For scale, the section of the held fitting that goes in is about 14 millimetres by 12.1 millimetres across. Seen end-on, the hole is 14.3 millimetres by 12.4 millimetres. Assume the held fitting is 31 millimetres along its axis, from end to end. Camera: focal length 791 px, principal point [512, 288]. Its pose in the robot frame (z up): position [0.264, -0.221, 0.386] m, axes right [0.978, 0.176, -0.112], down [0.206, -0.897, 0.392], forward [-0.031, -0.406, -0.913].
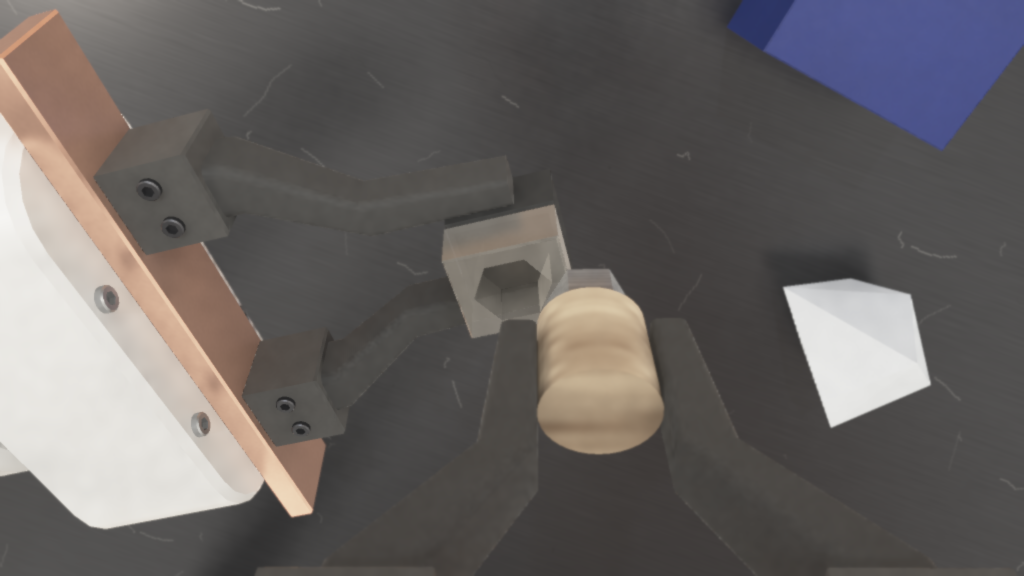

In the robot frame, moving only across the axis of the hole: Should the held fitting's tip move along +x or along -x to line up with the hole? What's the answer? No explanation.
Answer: -x

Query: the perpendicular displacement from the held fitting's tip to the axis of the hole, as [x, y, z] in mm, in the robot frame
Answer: [-12.1, -3.8, 1.3]

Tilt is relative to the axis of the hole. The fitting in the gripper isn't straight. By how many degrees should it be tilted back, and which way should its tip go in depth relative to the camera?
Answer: 10°, tip toward the camera

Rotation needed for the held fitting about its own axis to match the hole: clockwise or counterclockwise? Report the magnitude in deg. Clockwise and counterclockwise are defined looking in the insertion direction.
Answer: 13 deg counterclockwise

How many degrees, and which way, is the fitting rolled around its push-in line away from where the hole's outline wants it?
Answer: 13° clockwise.

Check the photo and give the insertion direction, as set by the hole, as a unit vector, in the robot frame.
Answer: [-0.18, 0.24, -0.95]

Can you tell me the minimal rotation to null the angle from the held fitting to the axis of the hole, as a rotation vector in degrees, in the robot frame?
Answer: [9, 5, 0]

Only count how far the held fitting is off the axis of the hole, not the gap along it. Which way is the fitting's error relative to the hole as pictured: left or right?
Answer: Right

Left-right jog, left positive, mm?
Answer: 12.8 mm

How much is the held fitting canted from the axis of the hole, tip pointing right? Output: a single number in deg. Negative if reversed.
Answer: 2

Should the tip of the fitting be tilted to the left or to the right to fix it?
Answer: The tip should be tilted to the left.

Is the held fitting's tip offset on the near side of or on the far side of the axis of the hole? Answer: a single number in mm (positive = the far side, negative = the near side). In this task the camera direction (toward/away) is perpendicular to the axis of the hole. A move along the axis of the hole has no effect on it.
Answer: -0.2
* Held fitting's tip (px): [587, 298]
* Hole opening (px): [512, 290]
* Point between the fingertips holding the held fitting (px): [592, 346]
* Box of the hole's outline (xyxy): [475, 260, 550, 319]
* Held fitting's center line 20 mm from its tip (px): [595, 365]
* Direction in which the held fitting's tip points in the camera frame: [0.03, -0.49, 0.87]
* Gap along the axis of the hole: 4.5 mm
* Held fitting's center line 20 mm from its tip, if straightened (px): [600, 382]
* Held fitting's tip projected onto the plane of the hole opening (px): [584, 282]
